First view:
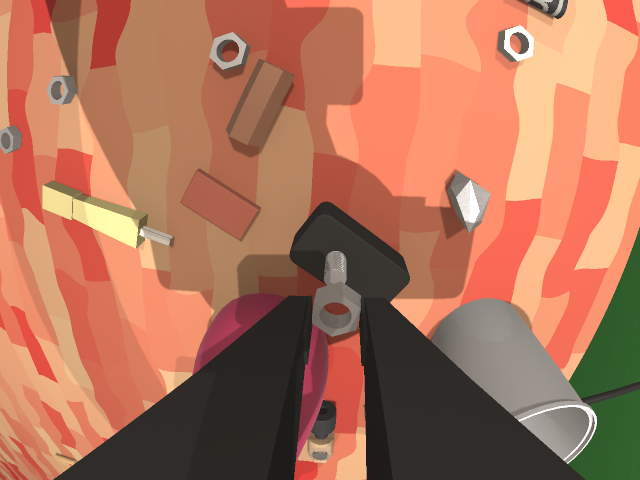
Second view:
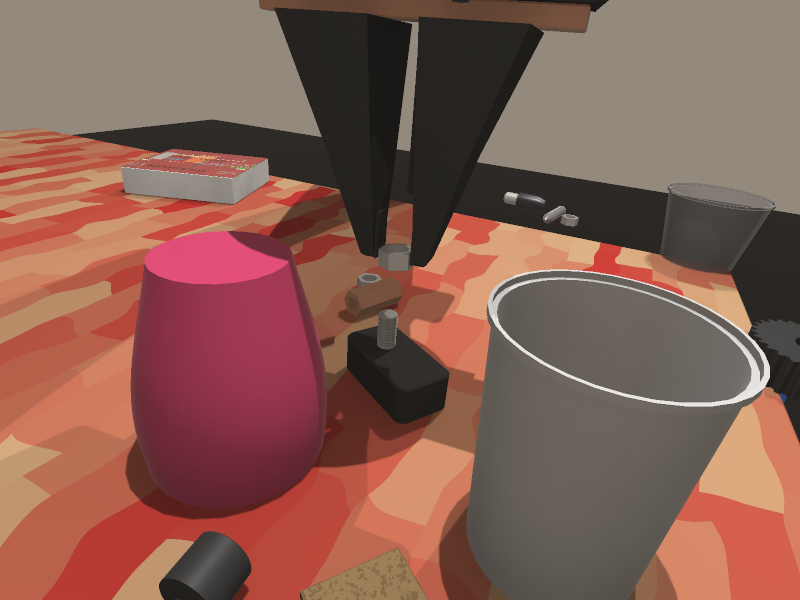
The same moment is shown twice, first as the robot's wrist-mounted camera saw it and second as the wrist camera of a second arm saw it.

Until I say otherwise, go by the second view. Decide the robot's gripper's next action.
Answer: Swing the held hex nut's tail end 3 degrees right, pivoting on its leading end. Move the held hex nut 2 mm left and 3 mm to the near side. Then slide it straight on.
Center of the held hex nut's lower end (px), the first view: [337, 302]
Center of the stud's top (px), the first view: [335, 279]
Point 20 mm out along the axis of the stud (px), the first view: [334, 312]
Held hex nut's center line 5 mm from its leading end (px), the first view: [336, 312]
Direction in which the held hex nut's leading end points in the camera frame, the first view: [0.12, -0.39, 0.91]
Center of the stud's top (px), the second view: [388, 313]
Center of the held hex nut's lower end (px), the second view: [397, 265]
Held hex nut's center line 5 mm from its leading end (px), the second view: [397, 253]
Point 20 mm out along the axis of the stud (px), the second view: [391, 268]
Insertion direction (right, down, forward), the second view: [-0.07, 0.89, 0.46]
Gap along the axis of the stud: 20 mm
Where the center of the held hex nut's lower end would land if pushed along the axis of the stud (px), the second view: [393, 310]
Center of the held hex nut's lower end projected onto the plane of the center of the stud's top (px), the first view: [338, 269]
